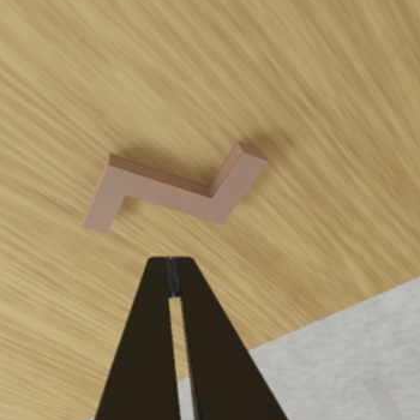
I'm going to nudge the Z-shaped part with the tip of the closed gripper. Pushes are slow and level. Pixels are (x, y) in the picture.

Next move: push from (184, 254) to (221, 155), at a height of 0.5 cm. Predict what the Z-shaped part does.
It slides, and turns counterclockwise by about 45° (seen from above).

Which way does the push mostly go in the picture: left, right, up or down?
up
